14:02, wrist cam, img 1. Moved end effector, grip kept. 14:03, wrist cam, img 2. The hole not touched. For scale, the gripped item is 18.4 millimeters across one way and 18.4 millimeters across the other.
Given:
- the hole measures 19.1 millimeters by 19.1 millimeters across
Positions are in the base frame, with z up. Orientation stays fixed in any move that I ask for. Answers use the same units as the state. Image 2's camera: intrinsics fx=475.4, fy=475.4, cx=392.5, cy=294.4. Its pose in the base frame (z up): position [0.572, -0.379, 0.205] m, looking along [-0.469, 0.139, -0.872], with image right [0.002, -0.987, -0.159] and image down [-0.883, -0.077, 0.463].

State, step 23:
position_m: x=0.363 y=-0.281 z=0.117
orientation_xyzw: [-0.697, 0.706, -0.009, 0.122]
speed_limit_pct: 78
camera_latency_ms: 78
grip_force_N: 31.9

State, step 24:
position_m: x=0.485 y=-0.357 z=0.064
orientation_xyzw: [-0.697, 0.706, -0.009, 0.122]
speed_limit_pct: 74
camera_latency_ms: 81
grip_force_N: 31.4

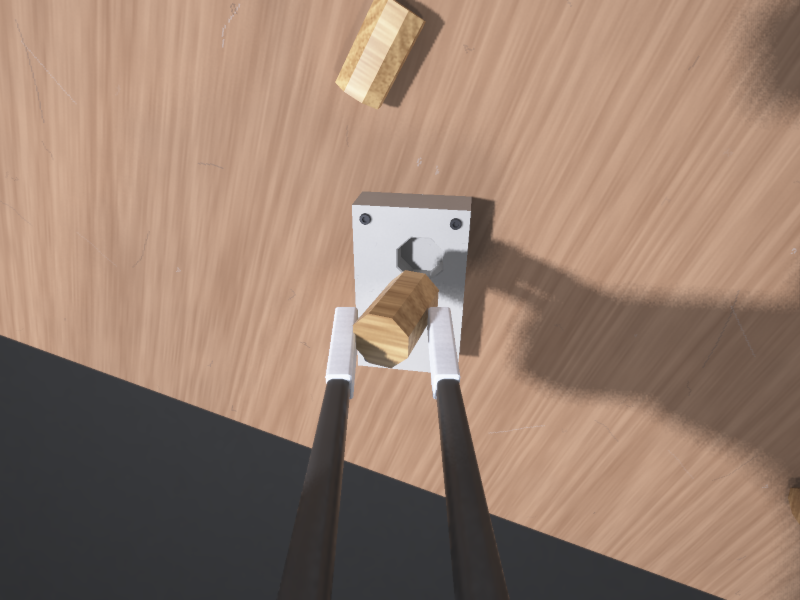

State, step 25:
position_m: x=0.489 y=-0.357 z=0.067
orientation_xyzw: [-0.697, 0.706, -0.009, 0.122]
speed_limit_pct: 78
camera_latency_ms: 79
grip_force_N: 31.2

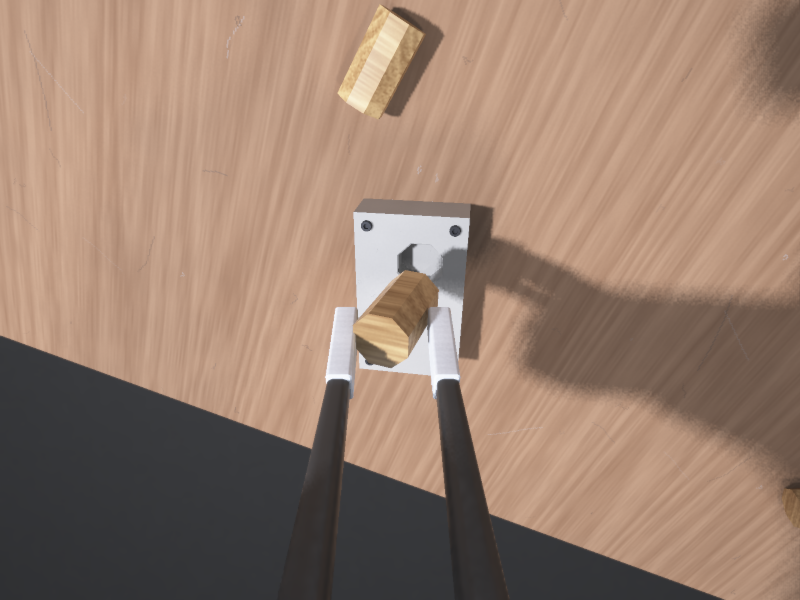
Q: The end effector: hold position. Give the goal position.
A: x=0.489 y=-0.357 z=0.067

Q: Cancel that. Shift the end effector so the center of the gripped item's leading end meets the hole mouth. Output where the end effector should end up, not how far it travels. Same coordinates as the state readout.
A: x=0.487 y=-0.356 z=0.036

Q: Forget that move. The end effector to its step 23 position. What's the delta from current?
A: x=-0.126 y=0.076 z=0.050

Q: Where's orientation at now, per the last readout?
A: [-0.697, 0.706, -0.009, 0.122]
